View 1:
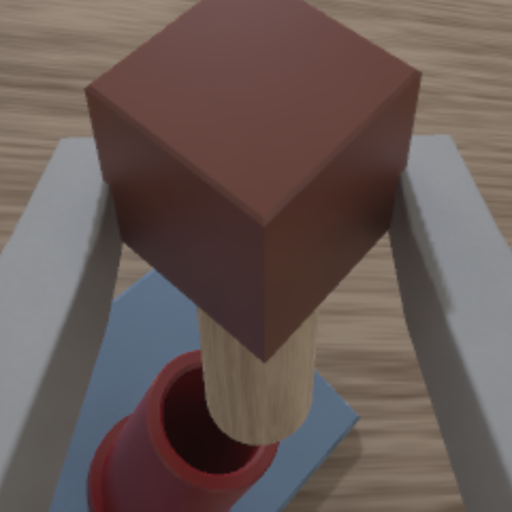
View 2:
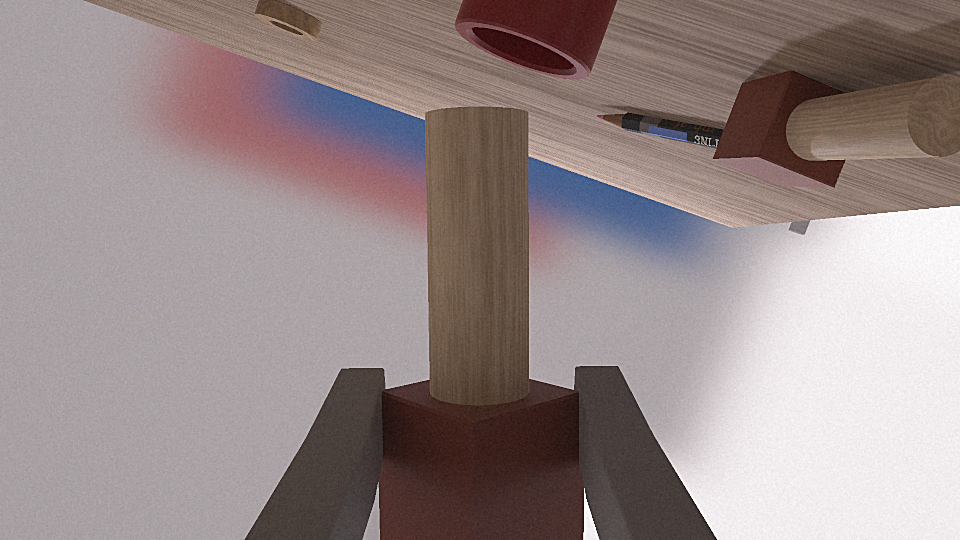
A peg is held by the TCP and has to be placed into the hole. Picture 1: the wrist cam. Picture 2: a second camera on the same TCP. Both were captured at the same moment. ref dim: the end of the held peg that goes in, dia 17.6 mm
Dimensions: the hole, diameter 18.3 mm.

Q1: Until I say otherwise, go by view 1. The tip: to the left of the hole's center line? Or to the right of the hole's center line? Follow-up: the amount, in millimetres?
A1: 4 mm right
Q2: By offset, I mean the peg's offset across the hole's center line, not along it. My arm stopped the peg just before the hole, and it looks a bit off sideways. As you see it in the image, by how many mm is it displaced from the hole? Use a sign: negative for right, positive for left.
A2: -4 mm
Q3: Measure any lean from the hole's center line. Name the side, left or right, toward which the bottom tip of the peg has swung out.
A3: right
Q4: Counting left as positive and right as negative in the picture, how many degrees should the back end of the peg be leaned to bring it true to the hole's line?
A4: -20°
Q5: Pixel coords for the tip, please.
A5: (259, 390)
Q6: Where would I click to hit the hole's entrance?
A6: (215, 416)
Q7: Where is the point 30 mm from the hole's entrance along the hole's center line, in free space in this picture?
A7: (277, 339)
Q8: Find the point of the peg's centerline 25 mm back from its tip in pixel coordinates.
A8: (258, 316)
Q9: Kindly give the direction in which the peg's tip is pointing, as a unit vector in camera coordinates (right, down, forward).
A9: [0.01, 0.71, 0.70]
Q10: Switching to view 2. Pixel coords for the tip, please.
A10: (476, 113)
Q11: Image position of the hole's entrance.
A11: (521, 52)
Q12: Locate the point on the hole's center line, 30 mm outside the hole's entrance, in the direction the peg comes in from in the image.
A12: (461, 220)
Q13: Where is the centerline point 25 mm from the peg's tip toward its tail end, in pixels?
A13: (478, 260)
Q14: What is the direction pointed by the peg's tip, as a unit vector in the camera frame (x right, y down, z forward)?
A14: [-0.01, -1.00, -0.10]
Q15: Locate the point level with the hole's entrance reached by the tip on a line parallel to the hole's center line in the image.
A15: (501, 45)
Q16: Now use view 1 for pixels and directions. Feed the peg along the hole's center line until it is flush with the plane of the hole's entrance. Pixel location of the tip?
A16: (235, 419)
